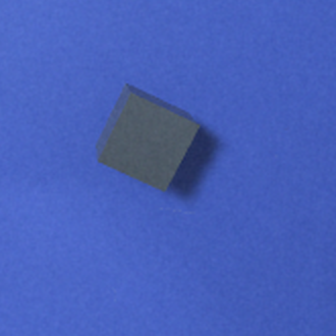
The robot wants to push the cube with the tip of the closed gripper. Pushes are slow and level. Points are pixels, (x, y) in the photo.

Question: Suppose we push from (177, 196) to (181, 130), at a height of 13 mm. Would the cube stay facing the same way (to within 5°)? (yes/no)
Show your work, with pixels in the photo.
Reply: In the photo, it goes mostly up.
The center of mass is at (144, 135).
The push's line passes right of the center of mass.
Pushing up, right of the center of mass, turns it counterclockwise.
Answer: no
